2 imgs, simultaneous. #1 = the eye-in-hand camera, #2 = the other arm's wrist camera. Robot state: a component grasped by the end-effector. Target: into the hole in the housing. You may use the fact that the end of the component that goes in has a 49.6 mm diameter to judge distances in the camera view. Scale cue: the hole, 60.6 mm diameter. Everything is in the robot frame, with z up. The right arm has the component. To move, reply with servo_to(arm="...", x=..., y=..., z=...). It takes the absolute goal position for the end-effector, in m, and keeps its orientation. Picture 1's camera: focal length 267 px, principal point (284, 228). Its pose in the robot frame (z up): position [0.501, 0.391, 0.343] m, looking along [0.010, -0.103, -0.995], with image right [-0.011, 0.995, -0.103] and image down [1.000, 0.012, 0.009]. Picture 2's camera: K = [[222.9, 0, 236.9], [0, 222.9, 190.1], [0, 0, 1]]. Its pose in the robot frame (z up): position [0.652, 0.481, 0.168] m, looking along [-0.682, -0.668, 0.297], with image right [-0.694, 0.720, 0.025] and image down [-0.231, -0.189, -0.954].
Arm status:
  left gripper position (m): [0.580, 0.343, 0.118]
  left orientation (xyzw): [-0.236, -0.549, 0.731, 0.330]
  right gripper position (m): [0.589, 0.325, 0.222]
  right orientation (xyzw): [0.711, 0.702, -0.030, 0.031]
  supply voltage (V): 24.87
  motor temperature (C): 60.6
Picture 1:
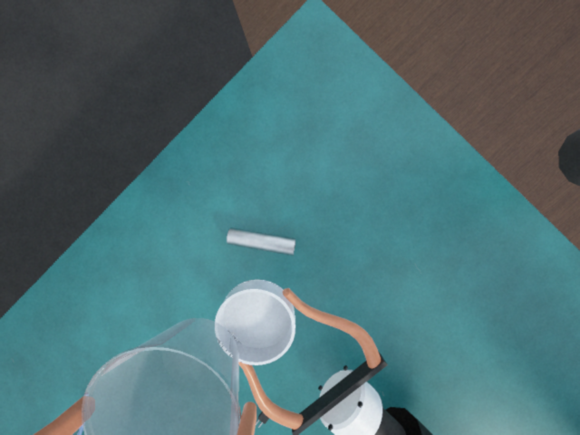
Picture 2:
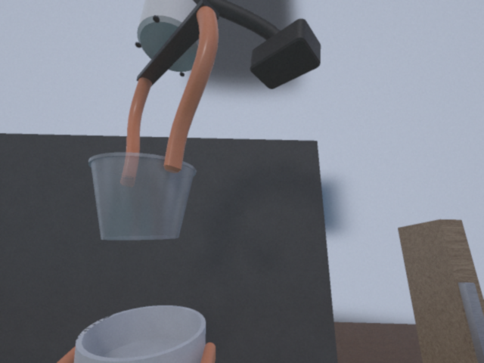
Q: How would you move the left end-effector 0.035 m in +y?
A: servo_to(arm="left", x=0.580, y=0.378, z=0.118)
